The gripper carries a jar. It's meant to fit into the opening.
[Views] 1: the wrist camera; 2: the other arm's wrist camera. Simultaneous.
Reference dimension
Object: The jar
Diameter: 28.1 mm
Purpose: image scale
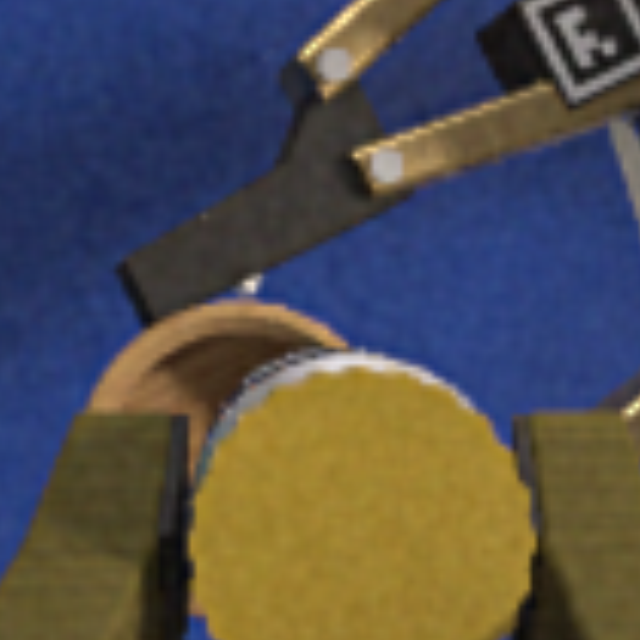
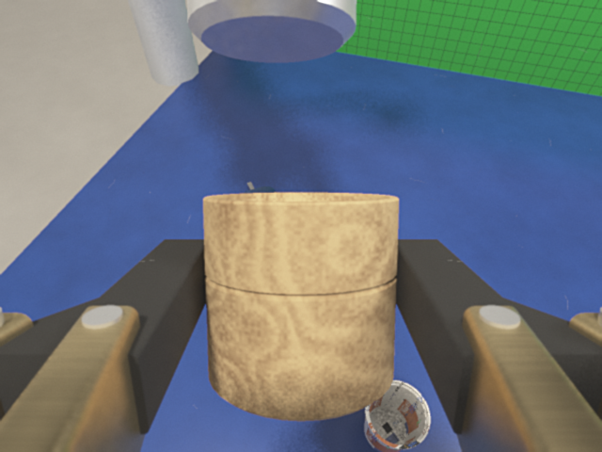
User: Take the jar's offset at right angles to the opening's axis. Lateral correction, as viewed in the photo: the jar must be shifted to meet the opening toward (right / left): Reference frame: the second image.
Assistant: Right
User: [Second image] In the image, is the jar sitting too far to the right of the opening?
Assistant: No
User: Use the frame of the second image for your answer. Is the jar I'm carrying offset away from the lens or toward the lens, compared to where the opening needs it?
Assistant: It's offset toward the lens.
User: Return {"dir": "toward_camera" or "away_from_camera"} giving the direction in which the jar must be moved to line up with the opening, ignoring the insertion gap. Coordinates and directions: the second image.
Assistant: {"dir": "away_from_camera"}
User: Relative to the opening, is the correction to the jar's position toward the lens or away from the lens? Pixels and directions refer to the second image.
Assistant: Away from the lens
